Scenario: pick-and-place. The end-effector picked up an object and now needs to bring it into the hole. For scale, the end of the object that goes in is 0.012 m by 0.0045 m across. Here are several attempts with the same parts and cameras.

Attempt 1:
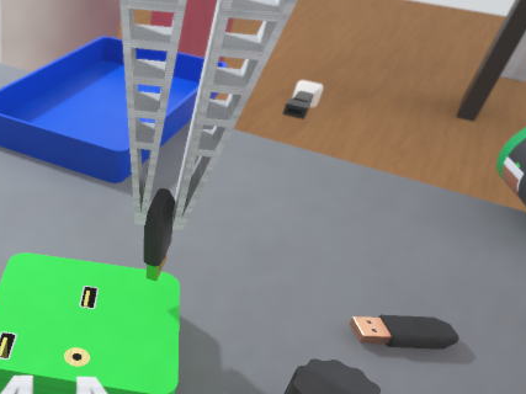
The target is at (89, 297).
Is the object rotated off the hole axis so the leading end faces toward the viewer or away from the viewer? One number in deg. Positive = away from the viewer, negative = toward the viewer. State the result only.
18
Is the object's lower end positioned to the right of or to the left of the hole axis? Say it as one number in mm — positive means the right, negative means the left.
25
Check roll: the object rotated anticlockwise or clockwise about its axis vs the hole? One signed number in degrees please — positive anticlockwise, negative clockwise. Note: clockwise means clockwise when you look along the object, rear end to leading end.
-16
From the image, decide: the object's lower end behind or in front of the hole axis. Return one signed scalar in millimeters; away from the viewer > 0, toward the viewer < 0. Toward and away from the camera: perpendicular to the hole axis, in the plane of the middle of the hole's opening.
12
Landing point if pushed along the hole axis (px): (152, 288)

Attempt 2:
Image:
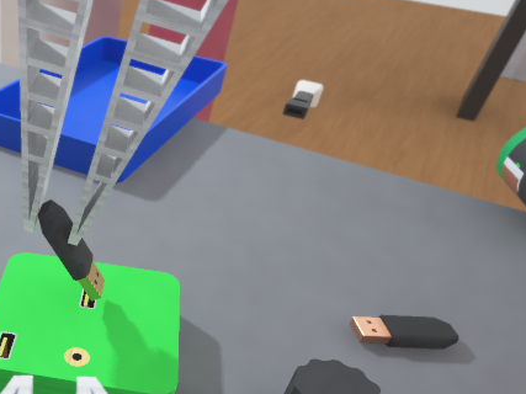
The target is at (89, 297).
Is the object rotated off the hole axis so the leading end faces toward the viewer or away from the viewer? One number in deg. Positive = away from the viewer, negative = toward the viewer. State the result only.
-3
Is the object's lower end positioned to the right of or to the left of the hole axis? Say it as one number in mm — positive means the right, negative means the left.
3
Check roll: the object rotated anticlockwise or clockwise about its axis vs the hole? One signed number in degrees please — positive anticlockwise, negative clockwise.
-1
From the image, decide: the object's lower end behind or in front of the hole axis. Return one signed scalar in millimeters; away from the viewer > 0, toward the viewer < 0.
-2
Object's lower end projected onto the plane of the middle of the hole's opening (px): (97, 301)

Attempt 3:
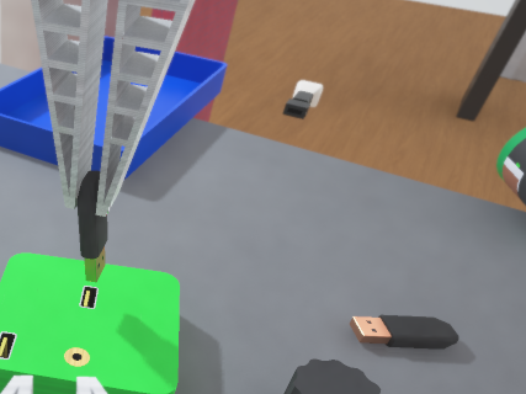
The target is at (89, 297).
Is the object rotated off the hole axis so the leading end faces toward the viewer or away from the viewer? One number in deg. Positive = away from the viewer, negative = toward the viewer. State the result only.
0
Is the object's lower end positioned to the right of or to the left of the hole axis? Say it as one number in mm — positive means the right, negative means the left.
1
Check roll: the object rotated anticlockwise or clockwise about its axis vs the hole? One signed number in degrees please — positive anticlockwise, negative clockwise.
-11
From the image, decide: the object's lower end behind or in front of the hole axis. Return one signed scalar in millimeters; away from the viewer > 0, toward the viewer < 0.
0
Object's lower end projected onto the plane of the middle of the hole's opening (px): (92, 297)

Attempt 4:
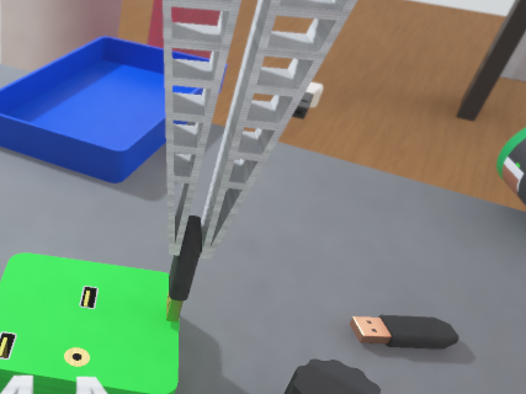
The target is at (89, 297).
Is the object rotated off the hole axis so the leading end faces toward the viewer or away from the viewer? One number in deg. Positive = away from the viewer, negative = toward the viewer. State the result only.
0
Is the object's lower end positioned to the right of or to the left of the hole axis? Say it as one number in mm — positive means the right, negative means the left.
33
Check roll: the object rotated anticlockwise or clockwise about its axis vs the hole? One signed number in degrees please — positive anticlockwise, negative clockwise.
1
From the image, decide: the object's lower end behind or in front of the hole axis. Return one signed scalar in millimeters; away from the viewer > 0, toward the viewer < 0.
-2
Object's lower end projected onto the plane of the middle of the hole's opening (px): (171, 314)

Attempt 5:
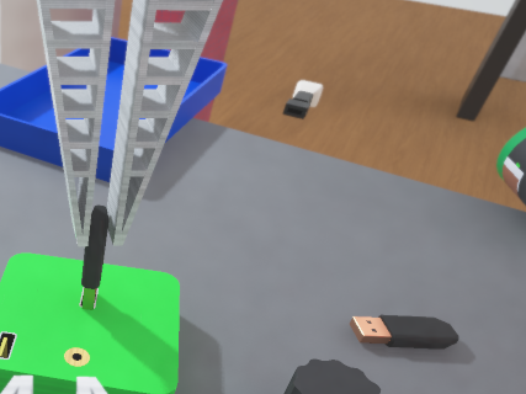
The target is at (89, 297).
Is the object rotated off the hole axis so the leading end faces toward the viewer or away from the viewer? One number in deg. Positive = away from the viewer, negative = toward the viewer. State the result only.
0
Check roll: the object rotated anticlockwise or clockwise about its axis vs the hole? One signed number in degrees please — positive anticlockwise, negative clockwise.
1
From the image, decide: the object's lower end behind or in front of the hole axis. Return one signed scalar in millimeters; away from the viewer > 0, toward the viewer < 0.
-2
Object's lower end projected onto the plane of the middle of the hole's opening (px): (89, 300)

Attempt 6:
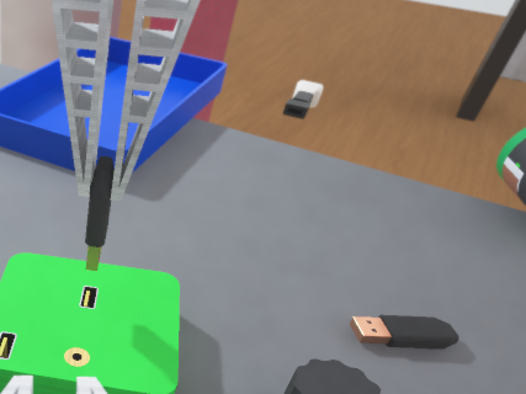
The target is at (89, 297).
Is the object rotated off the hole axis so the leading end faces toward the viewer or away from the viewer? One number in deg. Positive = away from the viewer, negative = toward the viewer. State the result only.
0
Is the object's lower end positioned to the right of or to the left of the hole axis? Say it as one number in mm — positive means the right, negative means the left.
0
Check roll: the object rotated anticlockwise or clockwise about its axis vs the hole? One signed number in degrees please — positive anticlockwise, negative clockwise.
0
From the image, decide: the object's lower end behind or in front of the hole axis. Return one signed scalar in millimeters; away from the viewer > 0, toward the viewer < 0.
0
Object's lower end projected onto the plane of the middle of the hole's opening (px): (89, 297)

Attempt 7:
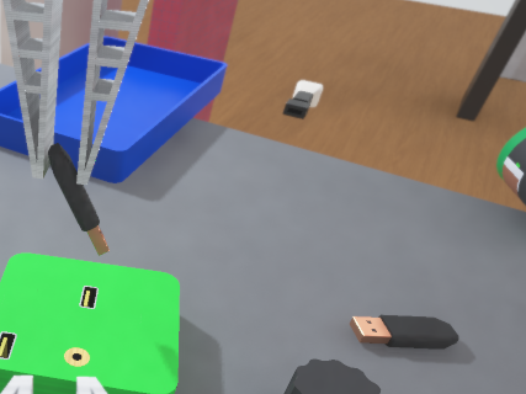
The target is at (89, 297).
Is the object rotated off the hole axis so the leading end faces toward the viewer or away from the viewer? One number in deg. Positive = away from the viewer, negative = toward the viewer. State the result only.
-1
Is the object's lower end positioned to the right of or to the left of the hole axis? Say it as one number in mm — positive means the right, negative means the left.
2
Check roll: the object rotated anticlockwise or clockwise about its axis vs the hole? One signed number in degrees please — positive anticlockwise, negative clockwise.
18
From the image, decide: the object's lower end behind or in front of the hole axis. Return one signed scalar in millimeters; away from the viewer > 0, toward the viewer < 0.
-1
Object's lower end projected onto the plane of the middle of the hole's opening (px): (94, 299)

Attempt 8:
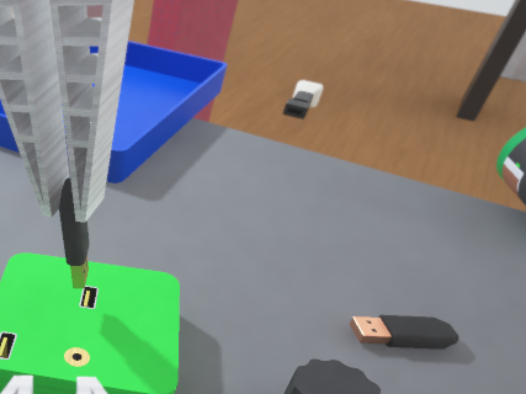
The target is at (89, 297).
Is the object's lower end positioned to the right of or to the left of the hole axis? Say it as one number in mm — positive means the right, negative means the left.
-4
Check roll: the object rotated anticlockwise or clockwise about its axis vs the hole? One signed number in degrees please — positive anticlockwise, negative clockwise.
-1
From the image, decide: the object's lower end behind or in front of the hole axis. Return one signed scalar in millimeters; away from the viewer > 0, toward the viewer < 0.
-3
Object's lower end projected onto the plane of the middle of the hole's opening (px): (78, 301)
